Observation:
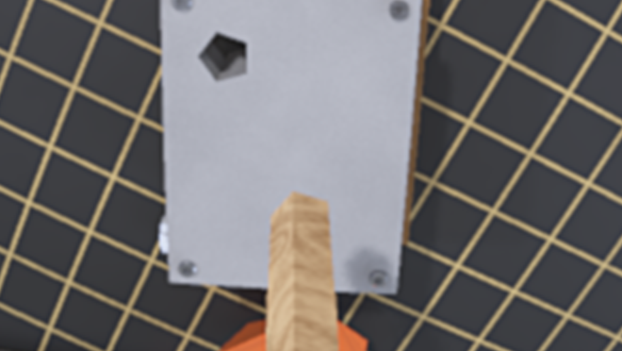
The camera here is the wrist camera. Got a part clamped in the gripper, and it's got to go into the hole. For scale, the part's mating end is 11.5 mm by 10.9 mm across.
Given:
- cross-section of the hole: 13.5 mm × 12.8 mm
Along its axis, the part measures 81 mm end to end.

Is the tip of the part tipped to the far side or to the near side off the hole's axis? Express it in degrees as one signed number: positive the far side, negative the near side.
-4
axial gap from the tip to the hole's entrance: 62.2 mm
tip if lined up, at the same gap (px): (183, 154)
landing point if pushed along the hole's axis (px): (312, 103)
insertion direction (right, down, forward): [0.02, -0.38, 0.92]
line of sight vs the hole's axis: 19 degrees
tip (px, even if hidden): (302, 215)
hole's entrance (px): (224, 57)
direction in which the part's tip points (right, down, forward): [-0.03, -0.46, 0.89]

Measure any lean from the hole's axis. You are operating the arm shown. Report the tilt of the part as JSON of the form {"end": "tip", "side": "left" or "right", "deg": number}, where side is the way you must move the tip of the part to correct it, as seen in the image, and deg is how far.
{"end": "tip", "side": "right", "deg": 4}

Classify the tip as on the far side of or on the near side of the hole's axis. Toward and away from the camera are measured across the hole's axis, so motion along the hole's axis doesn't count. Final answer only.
far side

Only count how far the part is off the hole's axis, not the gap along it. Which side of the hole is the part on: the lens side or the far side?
the far side
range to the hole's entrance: 22.4 cm
